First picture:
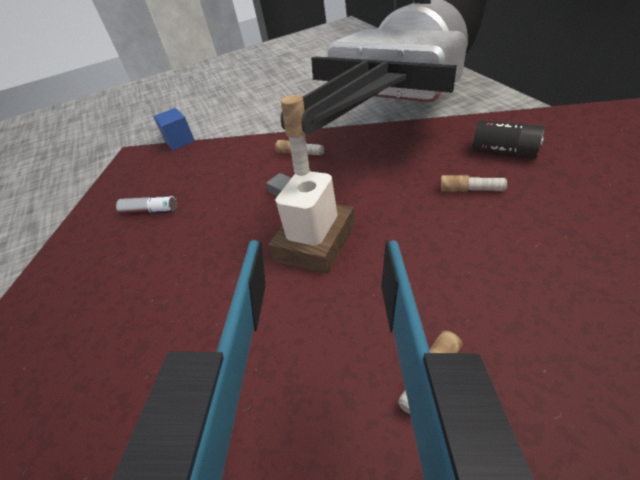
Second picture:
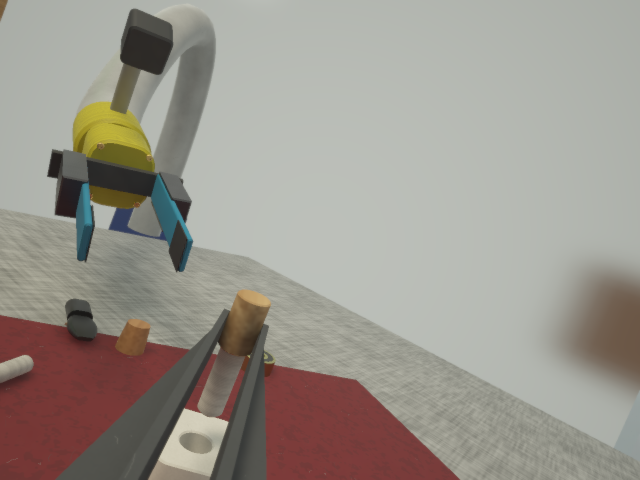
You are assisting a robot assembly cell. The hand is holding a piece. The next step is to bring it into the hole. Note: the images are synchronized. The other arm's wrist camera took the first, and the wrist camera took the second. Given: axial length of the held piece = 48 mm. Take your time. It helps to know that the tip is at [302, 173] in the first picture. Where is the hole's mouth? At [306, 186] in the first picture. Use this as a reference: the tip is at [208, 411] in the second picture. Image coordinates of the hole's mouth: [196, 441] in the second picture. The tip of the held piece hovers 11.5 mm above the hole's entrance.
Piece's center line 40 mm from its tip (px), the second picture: [247, 316]
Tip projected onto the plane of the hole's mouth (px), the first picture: [305, 187]
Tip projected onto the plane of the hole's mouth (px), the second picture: [197, 439]
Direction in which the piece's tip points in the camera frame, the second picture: [-0.38, 0.91, 0.15]
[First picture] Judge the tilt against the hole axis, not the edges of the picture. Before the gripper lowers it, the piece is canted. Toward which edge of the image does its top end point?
Right
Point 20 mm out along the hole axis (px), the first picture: [301, 160]
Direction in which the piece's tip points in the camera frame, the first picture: [0.10, 0.77, 0.63]
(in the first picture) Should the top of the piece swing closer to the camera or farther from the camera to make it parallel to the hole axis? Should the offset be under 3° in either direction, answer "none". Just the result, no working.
Closer
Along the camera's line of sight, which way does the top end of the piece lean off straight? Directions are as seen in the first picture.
Away from the camera
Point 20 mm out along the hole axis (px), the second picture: [216, 392]
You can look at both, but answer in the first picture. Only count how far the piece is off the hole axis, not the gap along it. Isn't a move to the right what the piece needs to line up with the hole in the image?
Yes
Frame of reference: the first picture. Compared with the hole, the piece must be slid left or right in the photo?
Right
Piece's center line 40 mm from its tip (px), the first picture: [293, 111]
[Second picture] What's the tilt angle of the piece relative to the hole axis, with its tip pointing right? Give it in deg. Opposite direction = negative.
0
